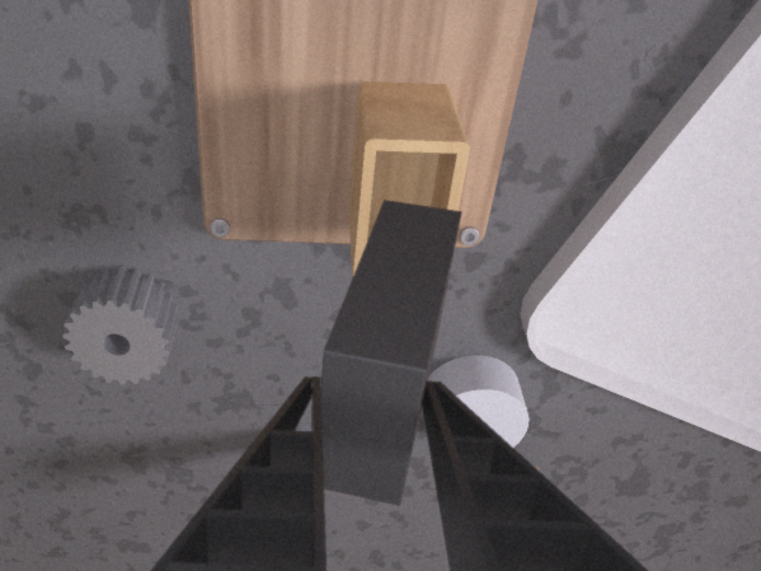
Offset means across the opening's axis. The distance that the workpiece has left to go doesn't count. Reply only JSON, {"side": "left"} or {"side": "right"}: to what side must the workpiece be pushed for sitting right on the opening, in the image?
{"side": "right"}
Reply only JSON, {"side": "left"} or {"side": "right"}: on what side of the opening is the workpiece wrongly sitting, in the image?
{"side": "left"}
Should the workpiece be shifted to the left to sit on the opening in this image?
No
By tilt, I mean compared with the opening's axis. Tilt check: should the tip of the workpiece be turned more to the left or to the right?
left
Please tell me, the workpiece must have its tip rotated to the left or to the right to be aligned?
To the left.
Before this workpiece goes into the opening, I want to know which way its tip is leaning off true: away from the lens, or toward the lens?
Away from the lens
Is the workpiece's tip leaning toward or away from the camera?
It's leaning away from the camera.
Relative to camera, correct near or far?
Near
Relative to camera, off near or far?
Far
